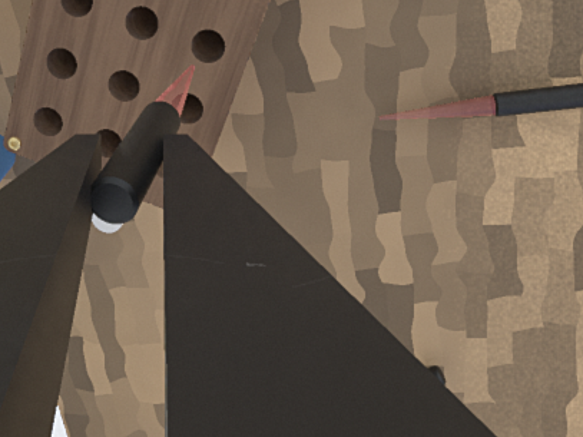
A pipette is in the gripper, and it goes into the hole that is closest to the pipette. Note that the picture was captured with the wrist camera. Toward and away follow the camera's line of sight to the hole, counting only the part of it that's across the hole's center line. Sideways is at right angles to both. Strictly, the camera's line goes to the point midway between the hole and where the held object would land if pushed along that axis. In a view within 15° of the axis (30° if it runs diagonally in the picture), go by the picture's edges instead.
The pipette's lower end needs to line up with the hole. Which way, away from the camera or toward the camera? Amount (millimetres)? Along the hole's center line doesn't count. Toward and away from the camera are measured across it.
toward, 0.7 mm

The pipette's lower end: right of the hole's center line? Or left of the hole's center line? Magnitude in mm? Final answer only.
left, 1.1 mm

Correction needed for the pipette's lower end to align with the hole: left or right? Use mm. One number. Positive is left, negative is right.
-1.1

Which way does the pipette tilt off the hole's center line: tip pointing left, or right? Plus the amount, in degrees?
0°

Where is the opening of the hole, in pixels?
[208, 46]

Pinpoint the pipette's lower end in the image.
[192, 67]

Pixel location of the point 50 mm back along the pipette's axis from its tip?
[161, 119]

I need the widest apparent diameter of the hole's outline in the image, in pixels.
35 px

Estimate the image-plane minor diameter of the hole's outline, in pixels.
33 px

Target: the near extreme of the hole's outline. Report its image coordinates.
[216, 31]

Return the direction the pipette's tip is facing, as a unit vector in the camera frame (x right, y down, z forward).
[0.21, -0.38, 0.90]

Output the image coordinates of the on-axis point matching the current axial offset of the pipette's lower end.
[195, 67]

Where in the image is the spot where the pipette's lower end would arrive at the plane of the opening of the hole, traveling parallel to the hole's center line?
[204, 46]

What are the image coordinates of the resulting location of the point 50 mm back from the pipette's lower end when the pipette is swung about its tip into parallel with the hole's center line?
[161, 119]
